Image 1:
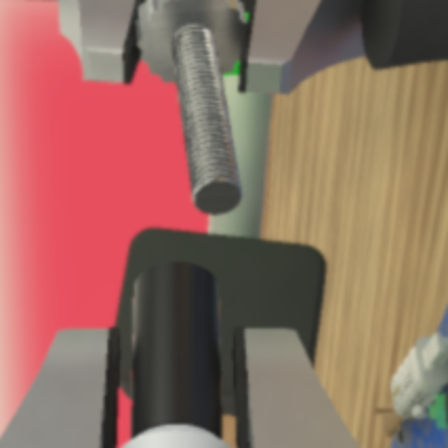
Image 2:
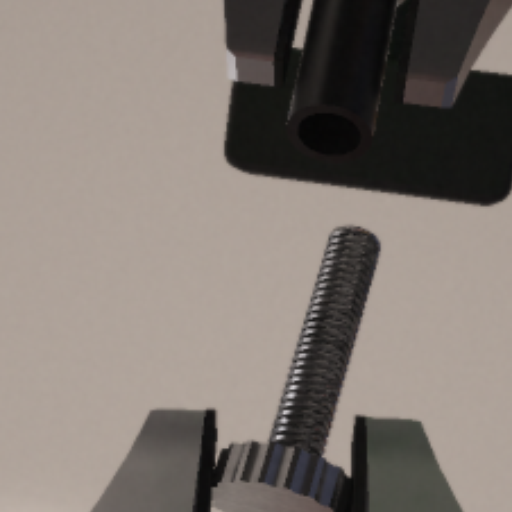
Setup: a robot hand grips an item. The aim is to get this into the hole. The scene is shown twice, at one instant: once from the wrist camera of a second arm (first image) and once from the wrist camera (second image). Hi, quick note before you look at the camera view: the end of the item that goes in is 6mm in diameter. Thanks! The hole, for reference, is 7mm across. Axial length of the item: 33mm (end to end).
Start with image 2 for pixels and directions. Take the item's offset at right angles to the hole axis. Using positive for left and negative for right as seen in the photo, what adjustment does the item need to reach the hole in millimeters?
+4.9 mm
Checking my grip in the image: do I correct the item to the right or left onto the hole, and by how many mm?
Left, 4.9 mm
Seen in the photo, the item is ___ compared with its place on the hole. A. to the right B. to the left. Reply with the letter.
A
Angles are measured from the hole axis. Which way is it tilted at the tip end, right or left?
right
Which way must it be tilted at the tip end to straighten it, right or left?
left
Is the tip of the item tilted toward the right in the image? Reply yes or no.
yes
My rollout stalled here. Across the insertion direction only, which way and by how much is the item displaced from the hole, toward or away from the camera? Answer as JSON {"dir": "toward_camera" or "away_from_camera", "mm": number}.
{"dir": "away_from_camera", "mm": 3.6}
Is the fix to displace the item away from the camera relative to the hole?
No
